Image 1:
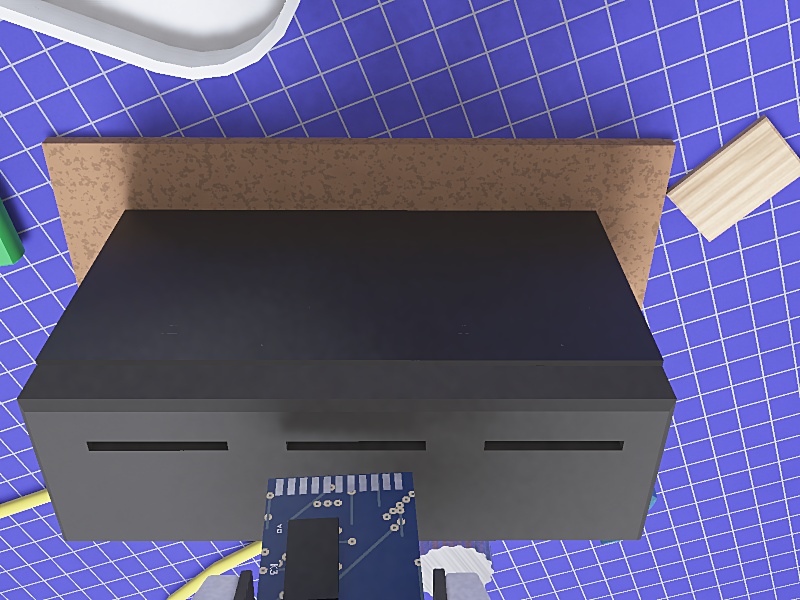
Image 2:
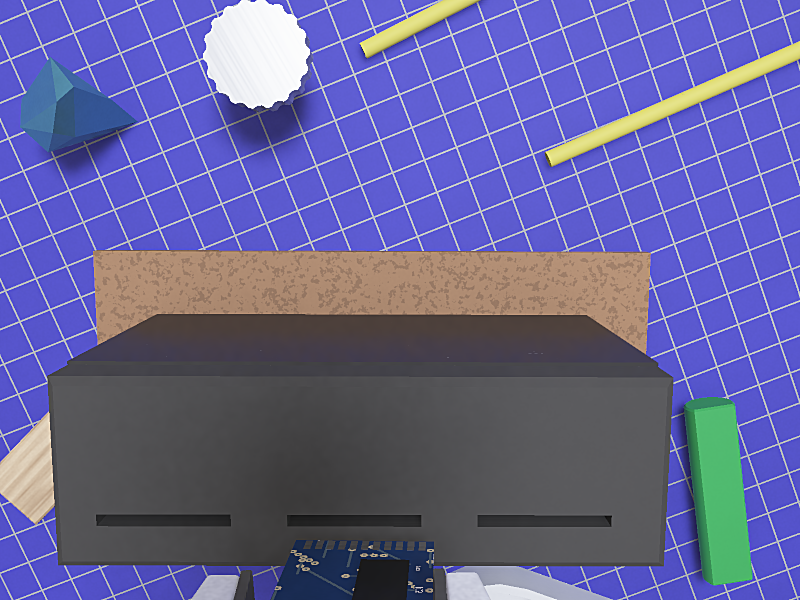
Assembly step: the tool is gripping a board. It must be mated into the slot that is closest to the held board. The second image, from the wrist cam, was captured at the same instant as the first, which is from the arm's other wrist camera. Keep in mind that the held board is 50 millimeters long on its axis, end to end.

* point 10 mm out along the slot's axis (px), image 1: [354, 487]
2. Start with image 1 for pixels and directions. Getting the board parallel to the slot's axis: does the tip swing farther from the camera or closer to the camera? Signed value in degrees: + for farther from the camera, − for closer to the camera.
1
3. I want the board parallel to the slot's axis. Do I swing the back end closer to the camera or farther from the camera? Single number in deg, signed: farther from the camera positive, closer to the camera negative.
-1
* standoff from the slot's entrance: 0.85 cm
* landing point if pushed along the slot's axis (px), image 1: [343, 442]
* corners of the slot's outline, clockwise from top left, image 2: [287, 514], [421, 515], [421, 526], [287, 526]
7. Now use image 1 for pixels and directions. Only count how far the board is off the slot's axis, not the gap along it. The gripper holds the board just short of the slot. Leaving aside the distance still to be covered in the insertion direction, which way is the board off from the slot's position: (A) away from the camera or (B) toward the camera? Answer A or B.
B
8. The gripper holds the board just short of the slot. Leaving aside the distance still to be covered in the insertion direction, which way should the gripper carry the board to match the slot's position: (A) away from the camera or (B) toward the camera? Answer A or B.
A
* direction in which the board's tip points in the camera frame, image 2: [0.05, -0.11, 0.99]
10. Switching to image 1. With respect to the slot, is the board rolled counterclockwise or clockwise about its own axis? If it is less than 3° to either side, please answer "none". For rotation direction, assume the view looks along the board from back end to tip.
none
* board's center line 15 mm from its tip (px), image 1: [340, 550]
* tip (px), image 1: [340, 477]
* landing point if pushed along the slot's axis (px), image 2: [366, 524]
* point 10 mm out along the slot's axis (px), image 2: [351, 544]
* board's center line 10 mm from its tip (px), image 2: [359, 569]
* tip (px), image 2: [364, 544]
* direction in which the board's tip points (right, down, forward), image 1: [-0.06, -0.58, 0.82]
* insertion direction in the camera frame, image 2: [0.00, -0.14, 0.99]
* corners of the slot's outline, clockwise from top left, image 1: [285, 441], [426, 441], [425, 450], [286, 450]
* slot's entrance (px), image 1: [356, 445]
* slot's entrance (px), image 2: [354, 520]
